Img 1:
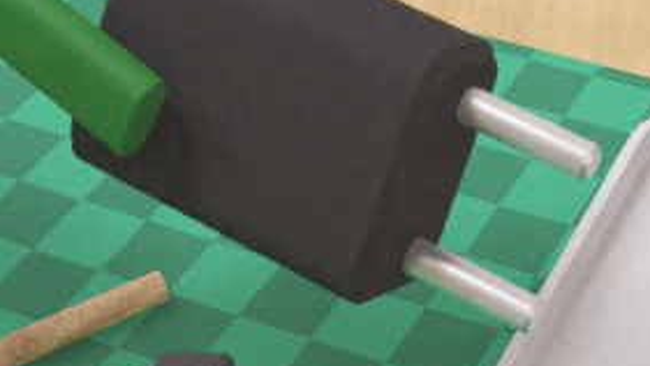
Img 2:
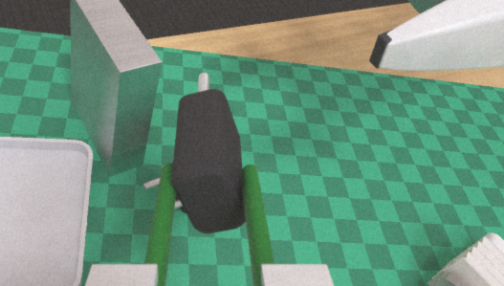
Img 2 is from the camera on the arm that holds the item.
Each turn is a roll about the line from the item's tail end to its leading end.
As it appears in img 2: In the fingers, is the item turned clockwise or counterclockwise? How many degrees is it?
Counterclockwise, 17°
